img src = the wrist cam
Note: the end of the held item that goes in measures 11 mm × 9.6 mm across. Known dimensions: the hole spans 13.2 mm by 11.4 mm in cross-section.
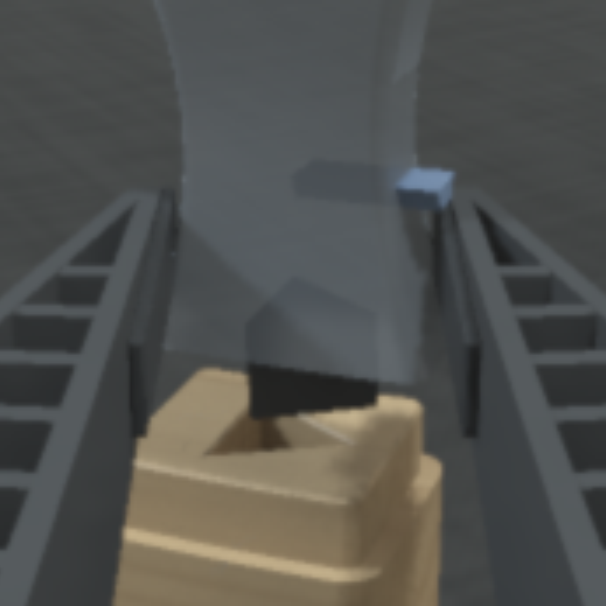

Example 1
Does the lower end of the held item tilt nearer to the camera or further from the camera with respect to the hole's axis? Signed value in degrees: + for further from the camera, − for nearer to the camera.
0.4

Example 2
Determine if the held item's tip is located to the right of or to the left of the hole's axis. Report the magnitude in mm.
3.2 mm right

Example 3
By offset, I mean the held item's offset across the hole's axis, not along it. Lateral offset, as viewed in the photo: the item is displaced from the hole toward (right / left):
Right

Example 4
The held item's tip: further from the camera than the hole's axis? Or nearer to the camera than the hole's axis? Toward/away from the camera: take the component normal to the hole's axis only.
Nearer

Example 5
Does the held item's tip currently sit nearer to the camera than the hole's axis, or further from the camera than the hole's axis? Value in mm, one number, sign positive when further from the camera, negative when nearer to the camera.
-7.7

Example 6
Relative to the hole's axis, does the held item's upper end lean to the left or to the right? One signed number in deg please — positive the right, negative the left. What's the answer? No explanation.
-1.8

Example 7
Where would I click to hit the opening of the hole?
[273, 429]

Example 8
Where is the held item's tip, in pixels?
[308, 398]

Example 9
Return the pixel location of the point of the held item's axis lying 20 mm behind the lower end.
[301, 188]

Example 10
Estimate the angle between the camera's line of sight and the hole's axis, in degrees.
61.6

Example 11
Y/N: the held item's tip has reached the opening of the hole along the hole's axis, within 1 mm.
No

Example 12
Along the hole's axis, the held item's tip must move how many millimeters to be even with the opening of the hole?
7.3 mm

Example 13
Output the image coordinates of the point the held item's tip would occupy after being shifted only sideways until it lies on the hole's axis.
[272, 360]

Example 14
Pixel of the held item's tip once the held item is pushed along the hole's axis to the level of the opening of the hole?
[308, 470]

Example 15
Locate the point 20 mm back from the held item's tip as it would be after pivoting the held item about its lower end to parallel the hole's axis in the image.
[308, 188]

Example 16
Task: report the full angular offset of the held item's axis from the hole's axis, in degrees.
1.8
